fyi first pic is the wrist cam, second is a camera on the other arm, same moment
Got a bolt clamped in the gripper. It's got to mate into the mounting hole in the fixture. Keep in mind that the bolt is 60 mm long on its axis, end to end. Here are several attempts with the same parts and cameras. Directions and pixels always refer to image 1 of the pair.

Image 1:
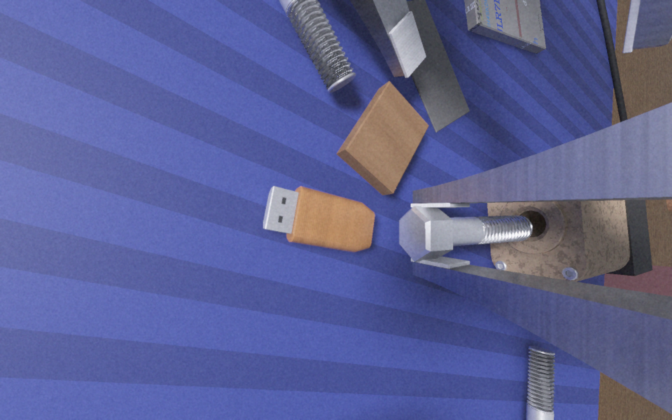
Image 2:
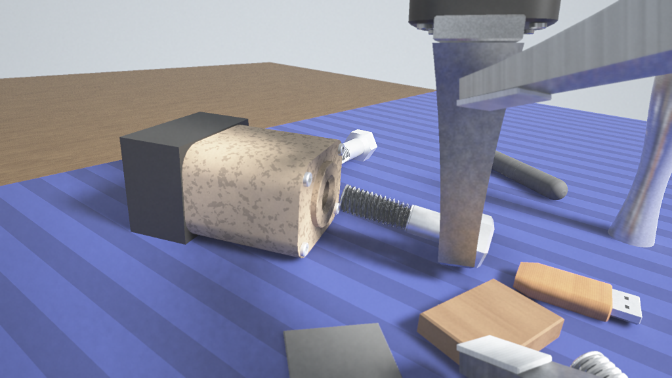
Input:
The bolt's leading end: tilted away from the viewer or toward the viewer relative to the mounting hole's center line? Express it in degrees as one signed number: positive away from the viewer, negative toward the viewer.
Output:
-8
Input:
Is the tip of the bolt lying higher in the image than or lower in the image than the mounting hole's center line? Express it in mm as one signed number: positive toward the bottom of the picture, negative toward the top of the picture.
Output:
1.6
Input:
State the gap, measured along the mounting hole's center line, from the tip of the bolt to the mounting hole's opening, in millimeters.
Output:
5.9 mm

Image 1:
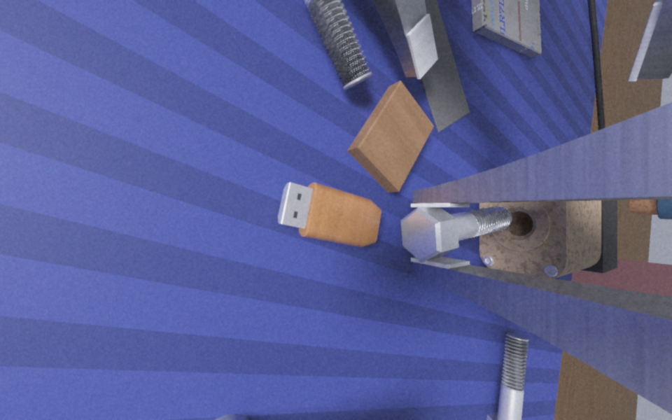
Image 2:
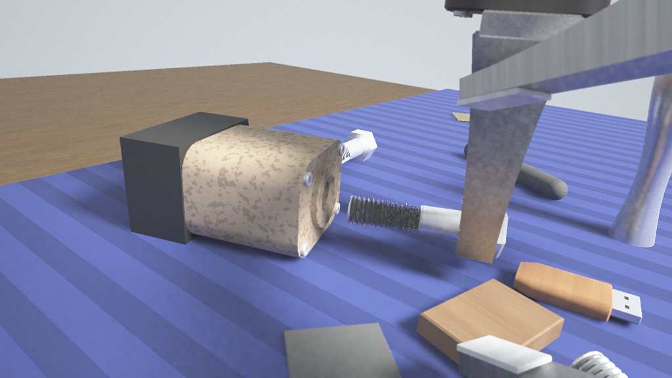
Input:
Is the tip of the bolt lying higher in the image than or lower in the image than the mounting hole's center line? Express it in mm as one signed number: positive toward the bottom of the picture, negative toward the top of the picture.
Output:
-3.4
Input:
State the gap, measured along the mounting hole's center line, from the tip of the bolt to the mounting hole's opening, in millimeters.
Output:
10.2 mm

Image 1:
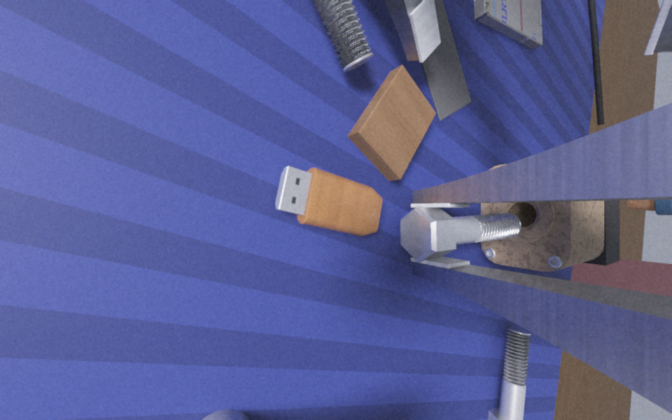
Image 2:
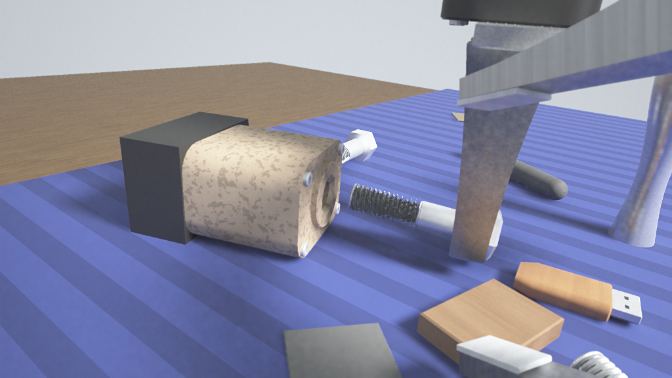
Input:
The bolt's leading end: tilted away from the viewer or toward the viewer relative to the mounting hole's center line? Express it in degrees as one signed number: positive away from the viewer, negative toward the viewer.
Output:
-6
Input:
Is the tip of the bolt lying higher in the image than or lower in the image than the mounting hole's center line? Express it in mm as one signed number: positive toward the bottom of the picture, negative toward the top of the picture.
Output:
5.1
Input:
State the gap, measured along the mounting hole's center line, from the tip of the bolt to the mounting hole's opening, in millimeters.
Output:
8.8 mm

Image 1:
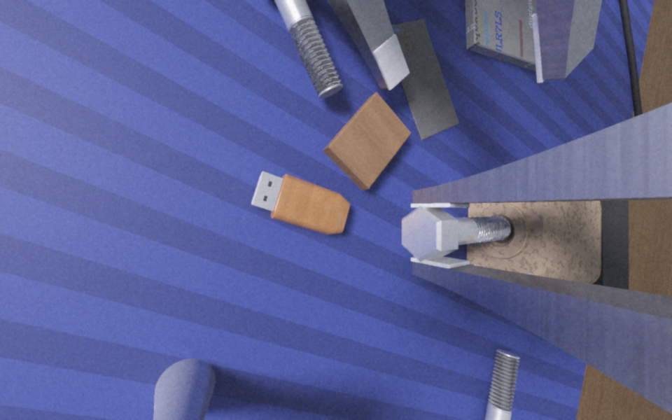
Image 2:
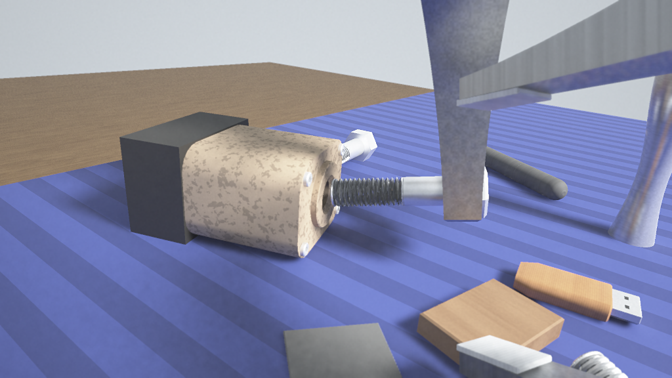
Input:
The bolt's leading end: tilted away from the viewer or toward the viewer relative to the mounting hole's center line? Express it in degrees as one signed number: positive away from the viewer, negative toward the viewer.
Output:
10
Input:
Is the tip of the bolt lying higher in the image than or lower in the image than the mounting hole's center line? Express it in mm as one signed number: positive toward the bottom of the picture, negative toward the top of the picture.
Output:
-1.2
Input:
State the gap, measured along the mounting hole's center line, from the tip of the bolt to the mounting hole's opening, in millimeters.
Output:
2.3 mm

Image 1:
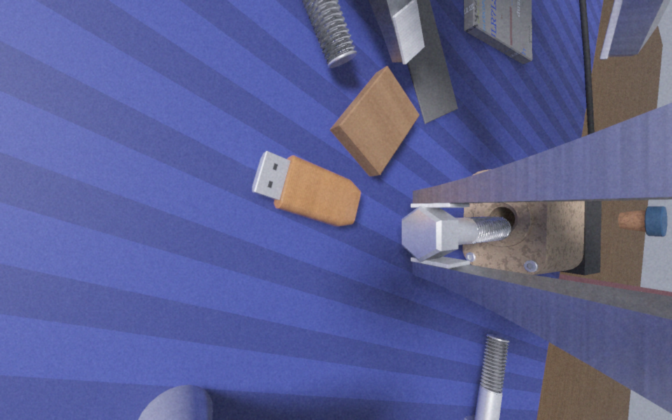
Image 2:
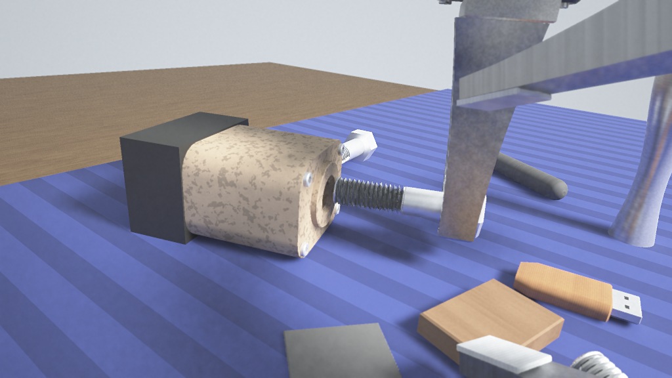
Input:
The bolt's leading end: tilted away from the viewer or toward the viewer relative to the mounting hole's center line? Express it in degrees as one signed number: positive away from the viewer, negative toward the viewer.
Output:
0
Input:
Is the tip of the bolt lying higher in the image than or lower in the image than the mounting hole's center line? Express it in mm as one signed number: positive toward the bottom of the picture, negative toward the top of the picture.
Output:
4.7
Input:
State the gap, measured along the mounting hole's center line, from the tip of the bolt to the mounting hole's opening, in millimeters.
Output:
1.7 mm

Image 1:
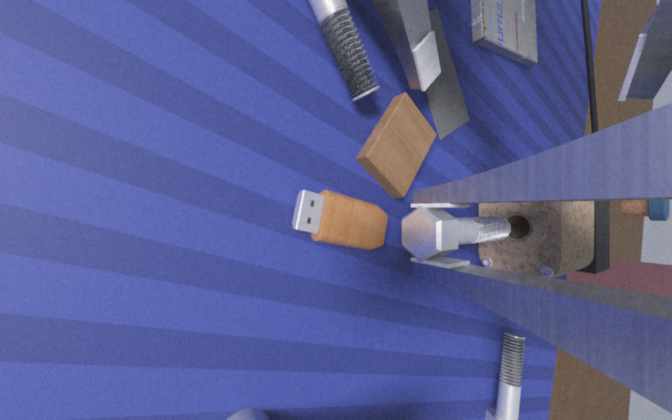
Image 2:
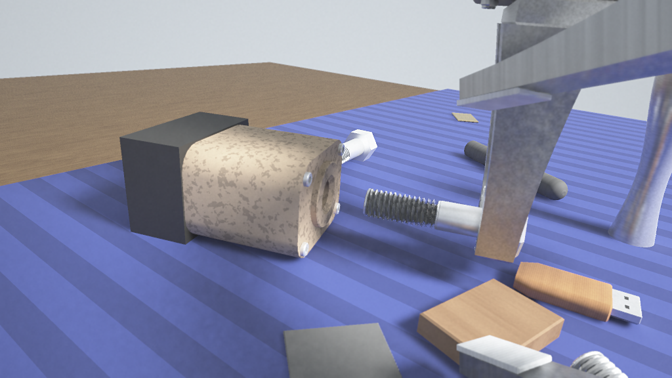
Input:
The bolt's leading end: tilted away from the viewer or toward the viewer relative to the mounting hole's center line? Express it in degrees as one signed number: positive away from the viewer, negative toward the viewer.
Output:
0
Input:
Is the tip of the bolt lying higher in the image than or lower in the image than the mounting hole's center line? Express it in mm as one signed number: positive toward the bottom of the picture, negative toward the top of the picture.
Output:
0.0
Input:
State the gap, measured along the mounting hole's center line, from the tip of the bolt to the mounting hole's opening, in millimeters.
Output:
16.5 mm
